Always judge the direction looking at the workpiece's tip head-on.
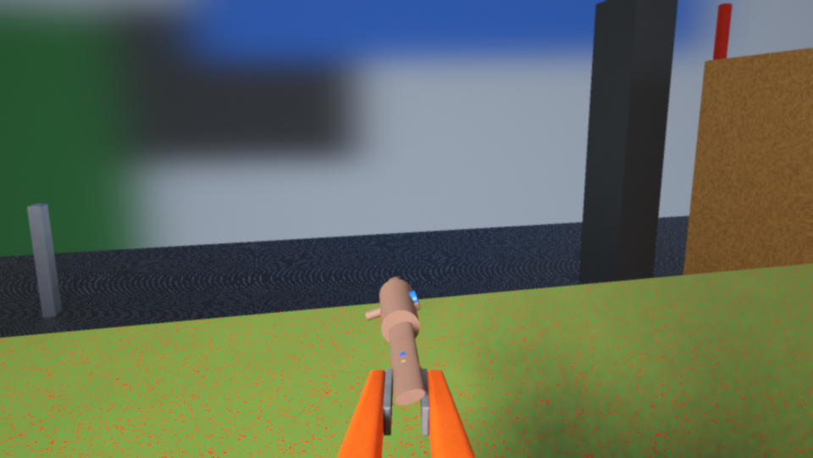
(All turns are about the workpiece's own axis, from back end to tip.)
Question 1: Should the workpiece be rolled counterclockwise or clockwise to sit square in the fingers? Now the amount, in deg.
counterclockwise, 19°

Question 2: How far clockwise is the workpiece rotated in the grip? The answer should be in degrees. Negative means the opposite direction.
19
